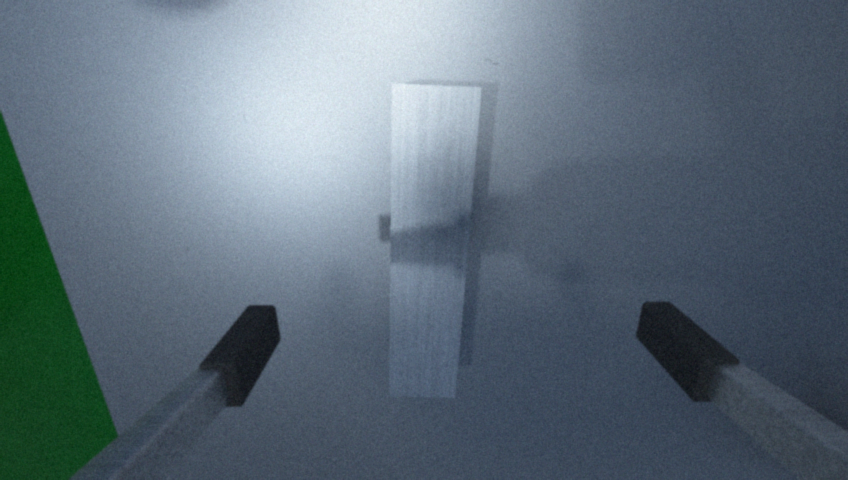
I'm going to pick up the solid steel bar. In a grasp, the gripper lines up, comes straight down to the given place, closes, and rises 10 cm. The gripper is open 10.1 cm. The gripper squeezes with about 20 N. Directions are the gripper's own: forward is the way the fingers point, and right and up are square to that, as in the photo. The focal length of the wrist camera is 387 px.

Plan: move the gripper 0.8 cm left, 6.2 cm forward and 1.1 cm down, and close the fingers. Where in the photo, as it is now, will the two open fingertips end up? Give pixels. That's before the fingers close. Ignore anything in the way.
(313, 266) and (541, 264)

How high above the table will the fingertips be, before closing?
1.6 cm

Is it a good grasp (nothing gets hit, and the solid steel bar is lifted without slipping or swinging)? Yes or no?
Yes
